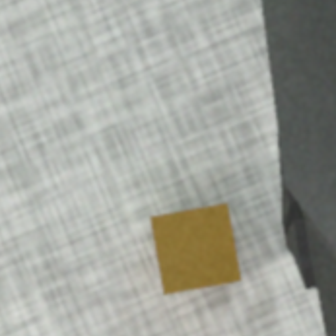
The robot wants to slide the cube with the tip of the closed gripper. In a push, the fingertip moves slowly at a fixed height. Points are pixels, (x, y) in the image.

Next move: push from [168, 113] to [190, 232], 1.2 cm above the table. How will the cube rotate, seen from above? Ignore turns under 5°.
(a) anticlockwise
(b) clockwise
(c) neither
c
